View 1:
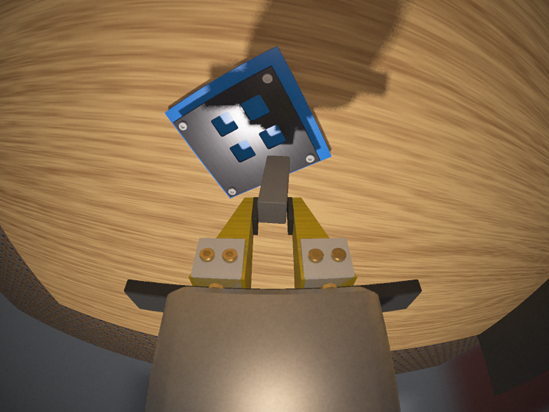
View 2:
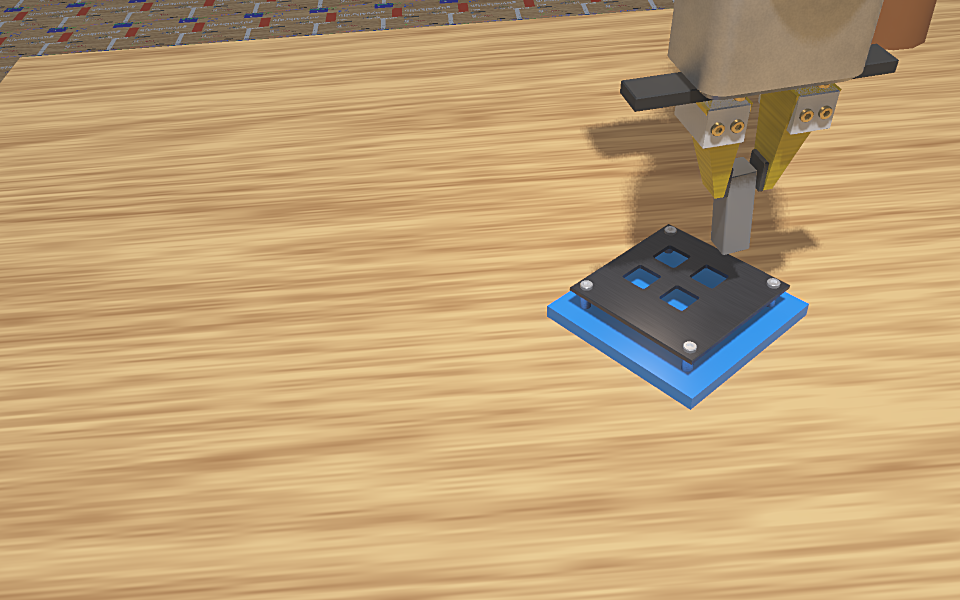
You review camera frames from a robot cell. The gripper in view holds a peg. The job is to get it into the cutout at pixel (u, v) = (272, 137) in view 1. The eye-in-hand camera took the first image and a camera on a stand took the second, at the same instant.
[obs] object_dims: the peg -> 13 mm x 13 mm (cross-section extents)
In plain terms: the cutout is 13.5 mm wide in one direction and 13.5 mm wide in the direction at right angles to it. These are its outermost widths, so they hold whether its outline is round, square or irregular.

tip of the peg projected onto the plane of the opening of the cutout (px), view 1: (278, 146)
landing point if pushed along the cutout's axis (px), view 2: (723, 283)
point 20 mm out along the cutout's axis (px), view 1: (271, 152)
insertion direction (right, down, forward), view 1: [0.02, -0.63, 0.77]

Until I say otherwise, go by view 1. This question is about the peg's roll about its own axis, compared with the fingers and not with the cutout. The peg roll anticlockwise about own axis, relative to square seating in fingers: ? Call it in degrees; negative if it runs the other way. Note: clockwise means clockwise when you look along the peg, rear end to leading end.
0
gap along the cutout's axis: 23 mm
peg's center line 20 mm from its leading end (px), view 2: (732, 207)

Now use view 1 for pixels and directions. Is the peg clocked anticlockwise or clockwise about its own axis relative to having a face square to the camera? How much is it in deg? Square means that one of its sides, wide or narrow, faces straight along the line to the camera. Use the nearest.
6° anticlockwise
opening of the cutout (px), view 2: (709, 276)
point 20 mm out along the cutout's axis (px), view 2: (714, 241)

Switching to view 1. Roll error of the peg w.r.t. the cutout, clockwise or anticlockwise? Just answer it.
clockwise

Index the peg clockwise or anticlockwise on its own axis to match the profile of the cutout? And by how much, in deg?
28° anticlockwise
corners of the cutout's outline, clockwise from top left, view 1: (257, 133), (277, 124), (286, 141), (268, 149)
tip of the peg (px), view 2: (729, 244)
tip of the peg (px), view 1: (278, 165)

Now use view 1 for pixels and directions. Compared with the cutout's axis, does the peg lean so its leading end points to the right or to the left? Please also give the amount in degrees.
4° right

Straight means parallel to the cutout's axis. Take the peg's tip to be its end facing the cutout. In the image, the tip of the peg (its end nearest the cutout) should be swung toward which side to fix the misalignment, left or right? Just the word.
left

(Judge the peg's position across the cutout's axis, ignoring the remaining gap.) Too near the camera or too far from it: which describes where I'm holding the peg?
Too far from it.

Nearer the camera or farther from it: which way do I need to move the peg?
Nearer the camera.
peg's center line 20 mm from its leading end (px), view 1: (275, 186)
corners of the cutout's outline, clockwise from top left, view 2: (688, 276), (706, 263), (729, 276), (712, 289)
